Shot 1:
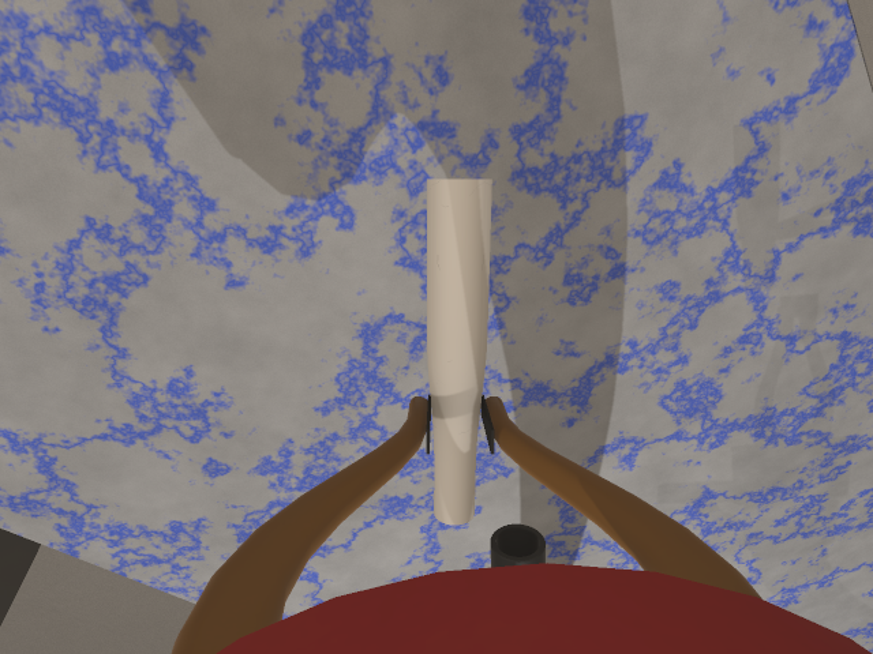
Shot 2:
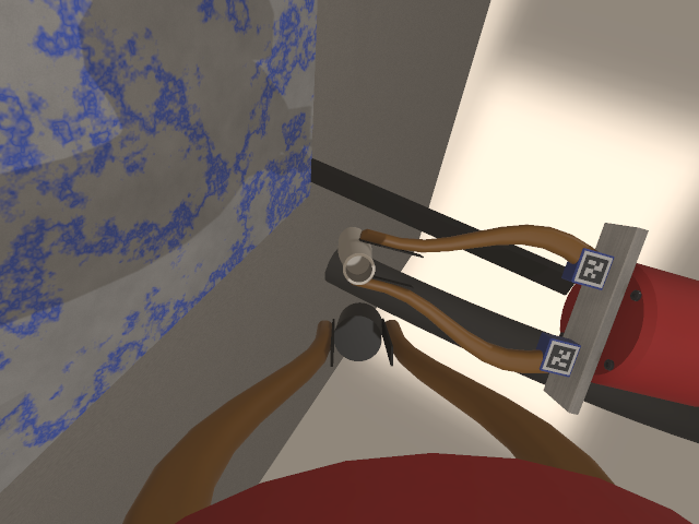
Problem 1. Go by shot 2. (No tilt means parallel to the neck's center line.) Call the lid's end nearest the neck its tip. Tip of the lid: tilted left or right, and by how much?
Right by 5.5°
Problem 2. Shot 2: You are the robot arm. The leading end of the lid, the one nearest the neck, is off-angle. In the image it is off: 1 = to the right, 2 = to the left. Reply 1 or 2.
1
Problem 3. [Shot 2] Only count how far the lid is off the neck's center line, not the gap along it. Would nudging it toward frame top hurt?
No
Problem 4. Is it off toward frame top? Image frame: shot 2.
No
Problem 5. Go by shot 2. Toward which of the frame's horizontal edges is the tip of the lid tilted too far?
Toward the top edge
